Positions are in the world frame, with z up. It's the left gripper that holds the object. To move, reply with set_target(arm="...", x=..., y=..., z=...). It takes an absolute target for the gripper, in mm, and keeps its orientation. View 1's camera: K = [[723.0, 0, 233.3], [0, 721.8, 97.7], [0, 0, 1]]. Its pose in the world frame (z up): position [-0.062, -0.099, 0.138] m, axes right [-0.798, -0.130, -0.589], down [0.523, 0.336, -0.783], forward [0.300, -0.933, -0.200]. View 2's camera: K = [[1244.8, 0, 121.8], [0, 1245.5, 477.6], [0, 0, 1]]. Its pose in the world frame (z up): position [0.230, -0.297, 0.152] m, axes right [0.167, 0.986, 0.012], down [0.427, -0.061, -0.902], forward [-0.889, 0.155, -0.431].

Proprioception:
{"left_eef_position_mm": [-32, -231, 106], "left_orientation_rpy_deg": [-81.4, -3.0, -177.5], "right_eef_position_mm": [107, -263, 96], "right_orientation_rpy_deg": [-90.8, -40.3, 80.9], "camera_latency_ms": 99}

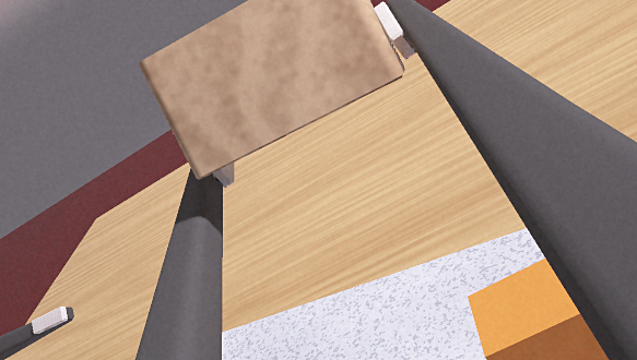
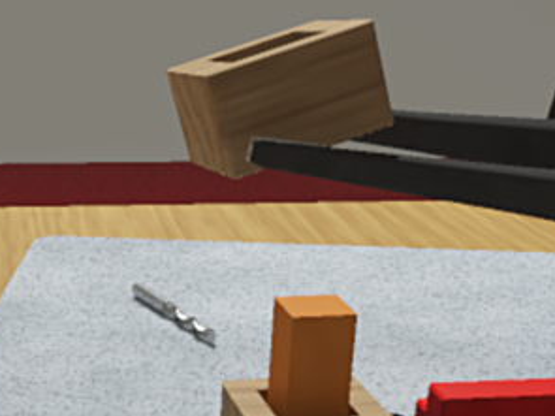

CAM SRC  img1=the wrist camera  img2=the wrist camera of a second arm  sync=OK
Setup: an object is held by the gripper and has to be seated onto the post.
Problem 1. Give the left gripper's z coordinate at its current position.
106
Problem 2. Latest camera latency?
99 ms
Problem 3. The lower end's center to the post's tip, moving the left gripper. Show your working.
Now at [-32, -231, 106]
Move by [-13, 14, -41]
x: -32 - 13 = -45
y: -231 + 14 = -217
z: 106 - 41 = 65
Answer: set_target(arm="left", x=-45, y=-217, z=65)
